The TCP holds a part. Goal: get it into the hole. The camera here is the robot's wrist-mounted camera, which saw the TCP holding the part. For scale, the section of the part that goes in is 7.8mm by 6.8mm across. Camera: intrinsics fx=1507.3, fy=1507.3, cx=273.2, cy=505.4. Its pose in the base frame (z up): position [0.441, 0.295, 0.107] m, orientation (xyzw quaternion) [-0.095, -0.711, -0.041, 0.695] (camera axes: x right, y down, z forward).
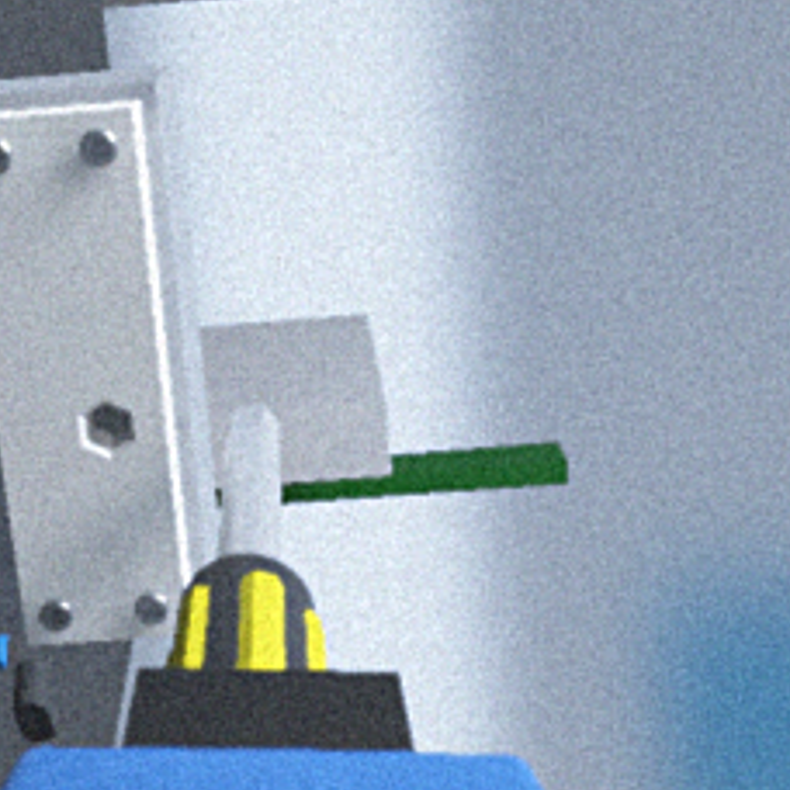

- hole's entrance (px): (106, 428)
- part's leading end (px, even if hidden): (253, 425)
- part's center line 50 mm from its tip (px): (249, 547)
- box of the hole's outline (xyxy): [83, 405, 130, 451]
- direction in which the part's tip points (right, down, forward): [0.00, -0.35, 0.94]
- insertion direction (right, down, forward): [0.00, -0.33, 0.94]
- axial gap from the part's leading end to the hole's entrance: 6 mm
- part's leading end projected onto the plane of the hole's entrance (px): (254, 415)
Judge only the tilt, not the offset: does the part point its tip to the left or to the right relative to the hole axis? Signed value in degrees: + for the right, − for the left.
-1
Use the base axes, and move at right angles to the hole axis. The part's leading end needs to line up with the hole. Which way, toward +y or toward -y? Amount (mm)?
0 mm
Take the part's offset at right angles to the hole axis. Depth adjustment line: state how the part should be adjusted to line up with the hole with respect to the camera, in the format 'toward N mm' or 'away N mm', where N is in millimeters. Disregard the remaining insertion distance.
away 7 mm
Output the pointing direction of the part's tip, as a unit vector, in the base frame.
[-0.99, -0.16, 0.00]
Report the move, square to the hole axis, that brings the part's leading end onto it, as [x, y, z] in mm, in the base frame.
[-0.1, 0.4, -23.3]
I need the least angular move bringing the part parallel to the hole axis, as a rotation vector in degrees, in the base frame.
[0, 0, -1]
